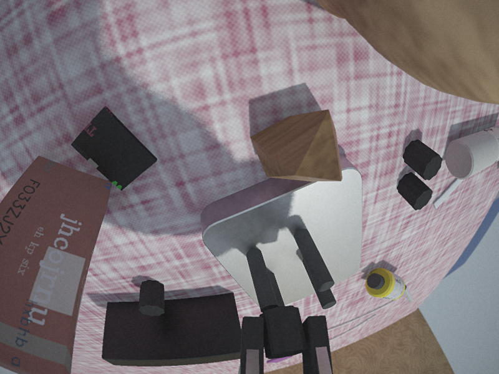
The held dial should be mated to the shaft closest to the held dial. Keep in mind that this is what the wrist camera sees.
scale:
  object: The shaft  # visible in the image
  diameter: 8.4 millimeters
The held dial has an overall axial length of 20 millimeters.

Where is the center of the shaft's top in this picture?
(269, 309)
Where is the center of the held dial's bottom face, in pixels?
(278, 312)
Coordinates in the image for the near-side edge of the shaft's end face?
(268, 305)
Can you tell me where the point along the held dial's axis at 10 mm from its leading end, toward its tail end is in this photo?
(283, 333)
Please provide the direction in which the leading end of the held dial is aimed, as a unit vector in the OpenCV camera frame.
[-0.12, -0.65, 0.75]
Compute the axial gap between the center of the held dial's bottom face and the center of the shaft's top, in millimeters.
3.2 mm
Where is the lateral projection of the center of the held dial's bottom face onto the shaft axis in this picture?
(271, 315)
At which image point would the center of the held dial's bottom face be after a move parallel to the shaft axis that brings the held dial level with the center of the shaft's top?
(277, 306)
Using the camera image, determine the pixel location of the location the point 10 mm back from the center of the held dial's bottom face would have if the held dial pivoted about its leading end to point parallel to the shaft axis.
(285, 332)
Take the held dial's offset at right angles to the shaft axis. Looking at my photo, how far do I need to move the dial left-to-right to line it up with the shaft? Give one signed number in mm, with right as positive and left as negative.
-3.4 mm
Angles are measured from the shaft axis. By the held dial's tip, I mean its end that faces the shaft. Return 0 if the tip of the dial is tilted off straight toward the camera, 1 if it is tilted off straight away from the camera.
0
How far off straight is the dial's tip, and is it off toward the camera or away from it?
3.8°, toward the camera
